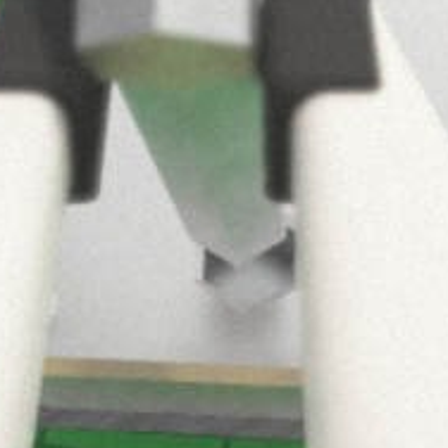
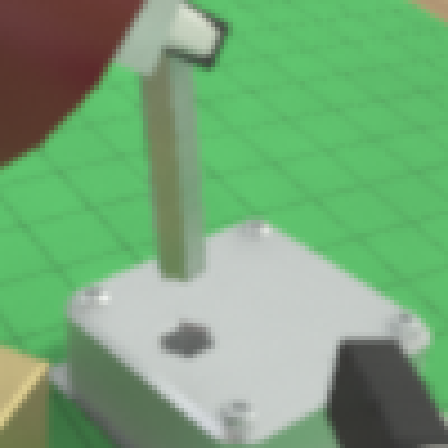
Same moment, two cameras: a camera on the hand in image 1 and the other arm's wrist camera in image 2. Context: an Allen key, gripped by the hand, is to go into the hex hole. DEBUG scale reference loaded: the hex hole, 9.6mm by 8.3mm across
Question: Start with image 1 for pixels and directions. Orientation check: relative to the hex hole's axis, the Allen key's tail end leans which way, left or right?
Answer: left

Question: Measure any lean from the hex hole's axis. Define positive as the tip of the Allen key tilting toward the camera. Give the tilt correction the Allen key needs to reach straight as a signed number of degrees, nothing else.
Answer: 5

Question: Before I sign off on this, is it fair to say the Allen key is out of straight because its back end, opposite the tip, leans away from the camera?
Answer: No

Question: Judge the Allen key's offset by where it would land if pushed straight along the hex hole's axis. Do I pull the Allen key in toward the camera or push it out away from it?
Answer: Push it out away from the camera, 0.7 mm.

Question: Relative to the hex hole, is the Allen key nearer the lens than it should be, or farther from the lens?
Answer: Nearer
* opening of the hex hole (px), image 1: (249, 252)
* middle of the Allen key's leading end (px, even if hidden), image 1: (238, 213)
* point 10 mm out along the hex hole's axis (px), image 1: (247, 220)
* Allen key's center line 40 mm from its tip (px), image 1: (193, 60)
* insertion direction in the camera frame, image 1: [0.03, 0.42, 0.91]
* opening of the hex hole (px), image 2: (184, 338)
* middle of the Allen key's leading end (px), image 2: (181, 270)
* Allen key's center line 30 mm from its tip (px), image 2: (168, 109)
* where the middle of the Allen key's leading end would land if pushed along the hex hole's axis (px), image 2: (179, 338)
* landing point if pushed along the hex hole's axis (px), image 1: (242, 260)

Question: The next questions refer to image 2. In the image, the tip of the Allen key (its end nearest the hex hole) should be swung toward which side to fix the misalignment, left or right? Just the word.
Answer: left

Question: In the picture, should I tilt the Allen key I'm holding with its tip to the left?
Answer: Yes
